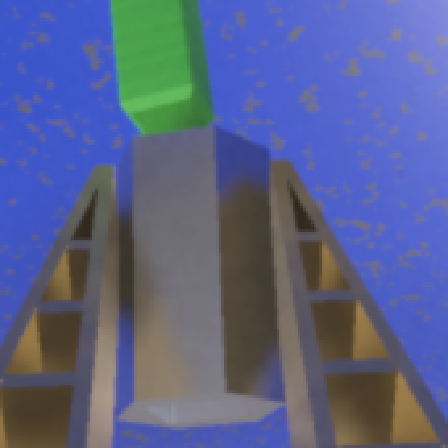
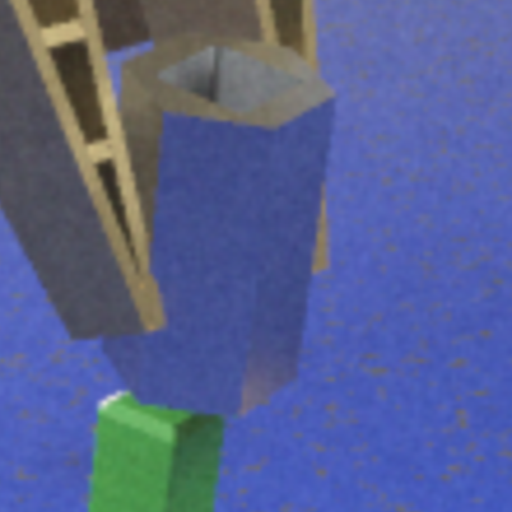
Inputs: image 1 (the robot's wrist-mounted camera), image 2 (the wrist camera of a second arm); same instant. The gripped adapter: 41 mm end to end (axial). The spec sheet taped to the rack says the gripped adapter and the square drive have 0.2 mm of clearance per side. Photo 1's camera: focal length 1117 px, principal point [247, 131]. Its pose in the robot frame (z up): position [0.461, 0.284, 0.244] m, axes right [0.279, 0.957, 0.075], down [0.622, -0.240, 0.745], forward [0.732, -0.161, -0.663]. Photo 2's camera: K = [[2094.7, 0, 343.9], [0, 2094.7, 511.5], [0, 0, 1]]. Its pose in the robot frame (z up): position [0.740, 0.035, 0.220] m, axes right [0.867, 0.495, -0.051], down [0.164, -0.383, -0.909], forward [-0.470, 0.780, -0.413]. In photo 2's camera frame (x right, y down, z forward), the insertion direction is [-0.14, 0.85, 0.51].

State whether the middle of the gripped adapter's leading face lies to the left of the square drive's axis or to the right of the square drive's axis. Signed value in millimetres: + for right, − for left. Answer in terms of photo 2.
3.9
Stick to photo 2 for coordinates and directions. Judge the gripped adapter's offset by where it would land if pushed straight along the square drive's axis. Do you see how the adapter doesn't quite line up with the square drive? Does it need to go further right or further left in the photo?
It needs to go further left.
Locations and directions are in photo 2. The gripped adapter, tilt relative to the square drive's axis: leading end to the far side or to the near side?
Far side
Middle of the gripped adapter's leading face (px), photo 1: [191, 157]
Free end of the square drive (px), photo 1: [169, 119]
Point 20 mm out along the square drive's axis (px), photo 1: [183, 231]
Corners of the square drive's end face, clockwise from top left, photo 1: [127, 112], [190, 96], [210, 126], [149, 141]
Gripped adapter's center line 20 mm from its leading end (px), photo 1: [195, 276]
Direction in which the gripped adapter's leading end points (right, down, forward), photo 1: [-0.05, -0.90, 0.43]
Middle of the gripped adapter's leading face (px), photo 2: [199, 365]
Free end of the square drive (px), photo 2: [164, 400]
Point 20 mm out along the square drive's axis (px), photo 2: [179, 261]
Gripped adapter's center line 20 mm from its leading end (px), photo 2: [213, 230]
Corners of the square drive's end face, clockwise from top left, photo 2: [107, 400], [153, 373], [219, 400], [175, 428]
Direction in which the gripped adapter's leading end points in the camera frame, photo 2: [-0.13, 0.79, 0.60]
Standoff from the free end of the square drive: 5.9 mm
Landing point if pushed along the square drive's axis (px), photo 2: [194, 404]
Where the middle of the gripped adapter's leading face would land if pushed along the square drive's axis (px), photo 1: [187, 126]
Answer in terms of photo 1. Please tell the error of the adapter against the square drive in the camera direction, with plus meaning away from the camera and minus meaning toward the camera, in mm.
+2.9 mm
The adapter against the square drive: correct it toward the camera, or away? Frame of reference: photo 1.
toward the camera
